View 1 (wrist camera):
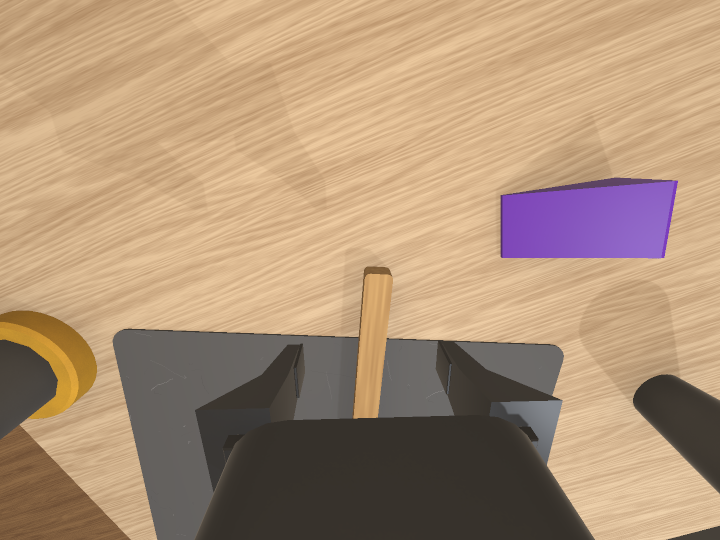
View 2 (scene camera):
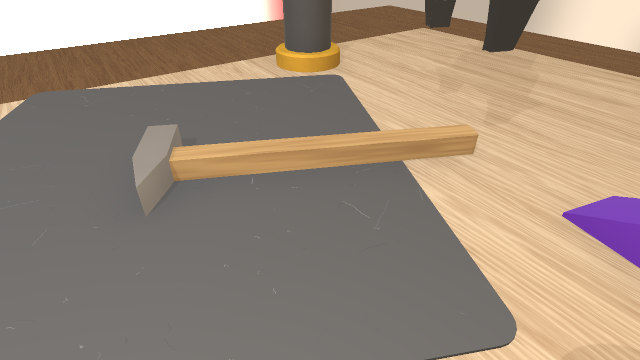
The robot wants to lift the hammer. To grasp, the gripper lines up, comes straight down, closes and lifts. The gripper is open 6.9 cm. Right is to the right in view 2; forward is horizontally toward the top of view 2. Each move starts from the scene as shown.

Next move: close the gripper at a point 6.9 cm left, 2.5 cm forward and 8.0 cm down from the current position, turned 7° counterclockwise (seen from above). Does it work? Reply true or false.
false

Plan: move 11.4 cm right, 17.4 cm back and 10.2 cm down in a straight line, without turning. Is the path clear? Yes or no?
No

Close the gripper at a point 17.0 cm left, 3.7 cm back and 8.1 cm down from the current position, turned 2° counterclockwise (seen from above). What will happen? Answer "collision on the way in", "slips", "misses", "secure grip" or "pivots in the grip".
secure grip

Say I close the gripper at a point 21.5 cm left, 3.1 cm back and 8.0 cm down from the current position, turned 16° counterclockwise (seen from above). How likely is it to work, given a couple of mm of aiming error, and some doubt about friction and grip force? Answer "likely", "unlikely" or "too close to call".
likely

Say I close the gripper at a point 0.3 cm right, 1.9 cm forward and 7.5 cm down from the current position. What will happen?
A finger hits the hammer on the way in.

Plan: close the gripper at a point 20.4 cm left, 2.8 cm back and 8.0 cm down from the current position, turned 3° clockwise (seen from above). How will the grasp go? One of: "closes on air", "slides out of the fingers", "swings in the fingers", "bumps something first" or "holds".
holds
